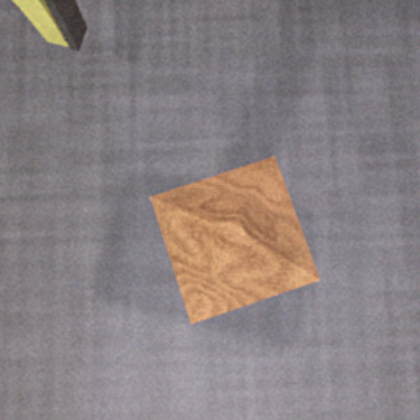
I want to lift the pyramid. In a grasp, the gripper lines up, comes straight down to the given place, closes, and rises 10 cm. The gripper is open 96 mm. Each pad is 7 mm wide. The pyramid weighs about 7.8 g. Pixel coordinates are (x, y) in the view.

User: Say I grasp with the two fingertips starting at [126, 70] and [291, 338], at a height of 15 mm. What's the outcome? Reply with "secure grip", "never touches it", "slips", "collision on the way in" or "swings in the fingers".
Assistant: slips
